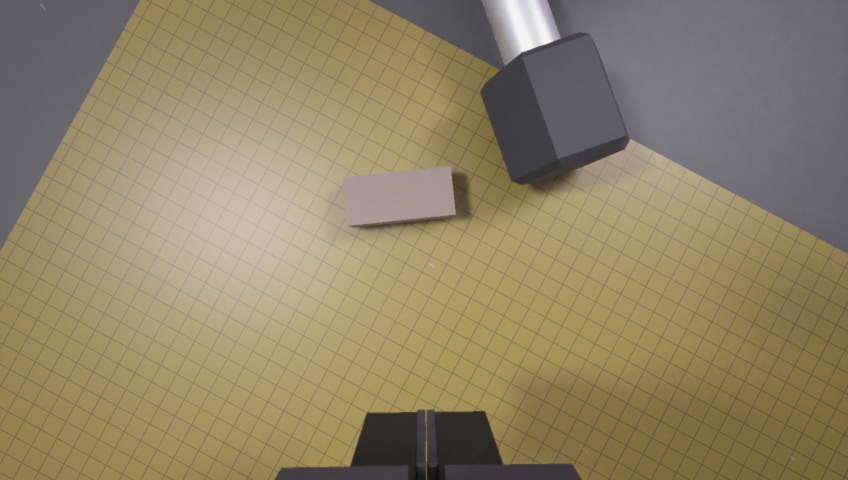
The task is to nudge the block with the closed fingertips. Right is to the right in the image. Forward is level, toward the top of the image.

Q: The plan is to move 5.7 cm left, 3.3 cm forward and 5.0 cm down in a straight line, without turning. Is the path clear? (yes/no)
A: yes
